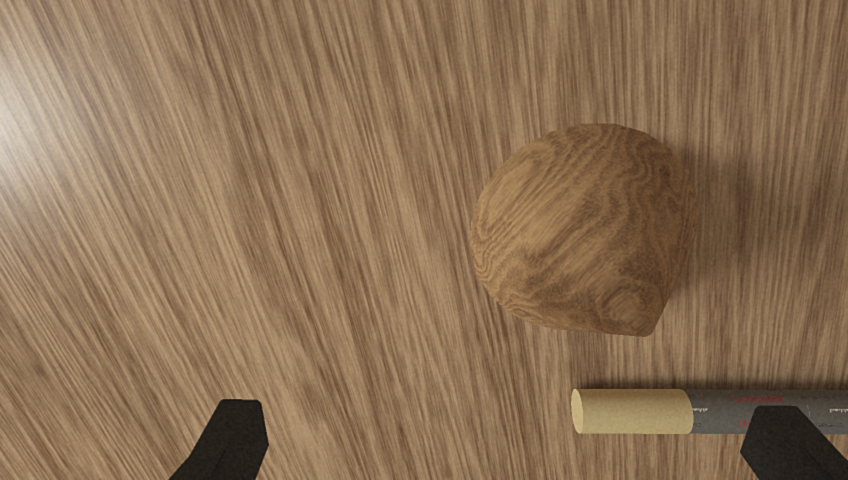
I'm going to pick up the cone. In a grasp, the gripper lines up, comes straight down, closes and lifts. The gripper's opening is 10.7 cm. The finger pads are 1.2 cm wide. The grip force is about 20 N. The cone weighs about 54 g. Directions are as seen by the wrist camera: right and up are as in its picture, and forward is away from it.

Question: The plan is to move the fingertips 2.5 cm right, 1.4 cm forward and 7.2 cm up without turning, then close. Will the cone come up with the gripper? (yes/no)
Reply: no
